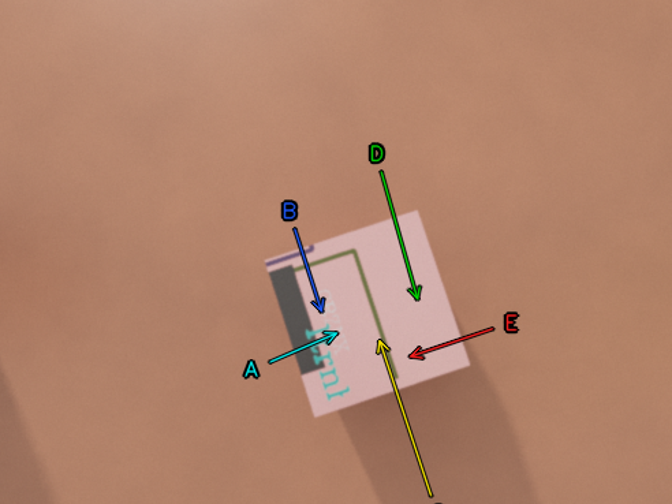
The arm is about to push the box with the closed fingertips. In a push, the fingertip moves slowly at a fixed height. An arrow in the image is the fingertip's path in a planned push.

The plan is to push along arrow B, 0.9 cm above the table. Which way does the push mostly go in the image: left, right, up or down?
down

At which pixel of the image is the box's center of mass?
(371, 317)

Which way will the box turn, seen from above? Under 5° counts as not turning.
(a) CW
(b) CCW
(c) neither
b
